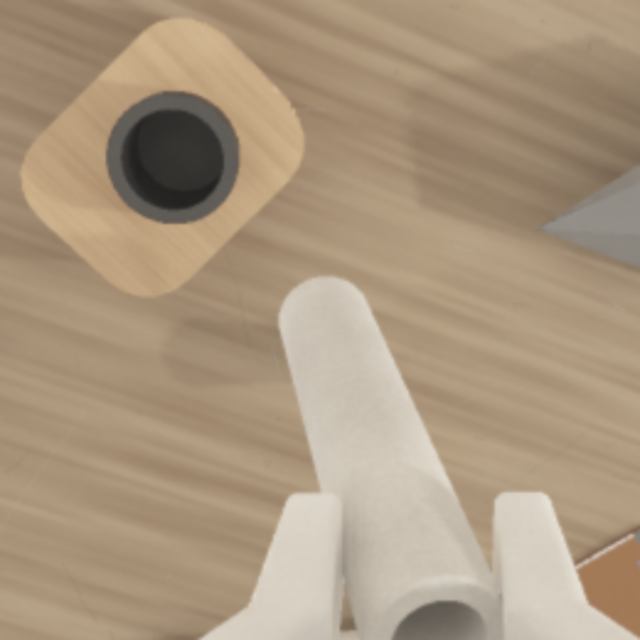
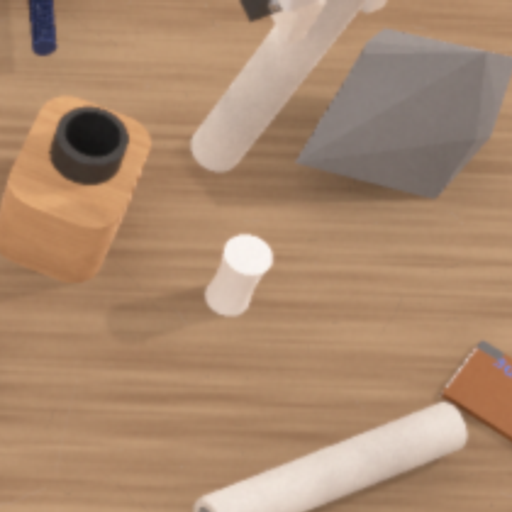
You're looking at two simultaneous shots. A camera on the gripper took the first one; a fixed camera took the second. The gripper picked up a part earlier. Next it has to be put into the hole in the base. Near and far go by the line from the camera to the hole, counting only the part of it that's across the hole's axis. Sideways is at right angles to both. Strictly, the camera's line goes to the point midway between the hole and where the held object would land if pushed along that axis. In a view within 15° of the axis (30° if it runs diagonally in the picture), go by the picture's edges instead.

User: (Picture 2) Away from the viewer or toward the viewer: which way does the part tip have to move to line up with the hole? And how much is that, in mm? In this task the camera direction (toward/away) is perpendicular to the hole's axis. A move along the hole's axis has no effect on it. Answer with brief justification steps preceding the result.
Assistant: Tip at [215, 149], hole at [92, 134]
Gap along the axis ≈ 12.0 mm
Pushed straight in, it lands at [203, 176]
Its miss has a component of 3.2 px toward the viewer
Scale that way ≈ 2.74 px/mm
Offset = 3.2 / 2.74 = 1.2 mm
Final answer: away, 1.2 mm
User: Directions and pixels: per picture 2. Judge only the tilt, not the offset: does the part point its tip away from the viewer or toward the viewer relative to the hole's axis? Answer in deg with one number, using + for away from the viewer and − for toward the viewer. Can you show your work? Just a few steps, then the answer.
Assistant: If it were straight, the part would be seen about 42° from end-on
It's seen about 40° from end-on
Its tail end leans 42 - 40 = 2° toward the viewer, so its tip points away from the viewer
Final answer: +2
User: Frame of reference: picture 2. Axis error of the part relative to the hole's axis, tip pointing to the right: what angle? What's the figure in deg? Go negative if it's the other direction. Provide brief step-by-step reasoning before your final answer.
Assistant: Tip at [215, 149]
50 mm back along its center line: [295, 45]
If it were straight, that would be at [268, 26]
The difference has a component of 31.8 px to the right
At about 3.94 px/mm, that's 31.8 / 3.94 = 8.1 mm
Its tail end leans asin(8.1 / 50) = 9° that way, so its tip points to the left
Final answer: -9
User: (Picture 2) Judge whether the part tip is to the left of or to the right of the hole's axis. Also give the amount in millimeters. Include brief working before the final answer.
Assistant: Tip at [215, 149], hole at [92, 134]
Gap along the axis ≈ 12.0 mm
Pushed straight in, it lands at [203, 176]
Its miss has a component of 118.5 px to the right
Scale that way ≈ 3.52 px/mm
Offset = 118.5 / 3.52 = 33.7 mm
Final answer: right, 33.7 mm
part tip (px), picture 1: [324, 319]
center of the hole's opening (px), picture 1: [172, 160]
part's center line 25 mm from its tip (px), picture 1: [348, 386]
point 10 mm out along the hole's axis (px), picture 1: [167, 166]
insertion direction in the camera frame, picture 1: [-0.13, -0.24, 0.96]
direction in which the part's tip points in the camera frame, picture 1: [-0.21, -0.38, 0.90]
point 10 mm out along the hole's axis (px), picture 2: [100, 111]
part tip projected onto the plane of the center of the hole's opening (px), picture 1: [320, 302]
